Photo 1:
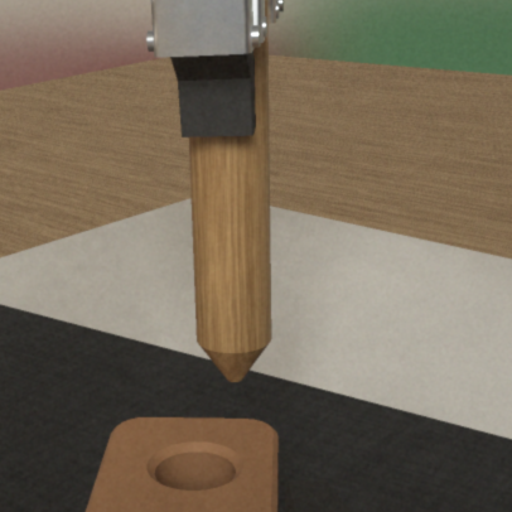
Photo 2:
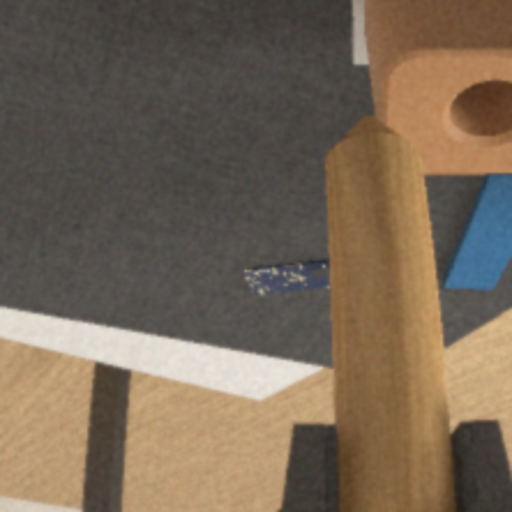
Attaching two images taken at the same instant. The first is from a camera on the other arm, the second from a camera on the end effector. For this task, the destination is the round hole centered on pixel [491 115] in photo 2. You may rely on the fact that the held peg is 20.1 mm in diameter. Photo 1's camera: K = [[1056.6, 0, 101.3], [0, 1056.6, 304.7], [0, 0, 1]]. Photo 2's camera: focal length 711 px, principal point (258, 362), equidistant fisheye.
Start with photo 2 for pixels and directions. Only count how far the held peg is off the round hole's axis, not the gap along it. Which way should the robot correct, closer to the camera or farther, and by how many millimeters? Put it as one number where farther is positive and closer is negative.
+14.9 mm

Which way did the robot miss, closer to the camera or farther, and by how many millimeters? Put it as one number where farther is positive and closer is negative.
-14.9 mm

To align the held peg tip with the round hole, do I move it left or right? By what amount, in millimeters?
28.2 mm right

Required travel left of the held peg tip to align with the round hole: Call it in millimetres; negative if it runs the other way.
-28.2
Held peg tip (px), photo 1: (234, 379)
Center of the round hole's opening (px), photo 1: (194, 465)
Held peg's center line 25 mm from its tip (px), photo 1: (232, 293)
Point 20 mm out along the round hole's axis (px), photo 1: (191, 393)
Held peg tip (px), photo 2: (369, 121)
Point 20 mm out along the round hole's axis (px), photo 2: (507, 180)
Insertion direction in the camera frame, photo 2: [0.01, -0.92, 0.39]
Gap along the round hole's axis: 9.4 mm
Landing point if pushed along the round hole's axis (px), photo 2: (365, 91)
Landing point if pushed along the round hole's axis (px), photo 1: (235, 409)

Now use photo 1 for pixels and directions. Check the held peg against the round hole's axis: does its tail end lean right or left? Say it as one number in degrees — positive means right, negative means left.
0

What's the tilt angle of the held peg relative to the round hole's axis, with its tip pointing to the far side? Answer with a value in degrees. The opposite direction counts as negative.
-1

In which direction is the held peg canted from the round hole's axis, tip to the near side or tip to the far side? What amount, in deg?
1 degree to the near side
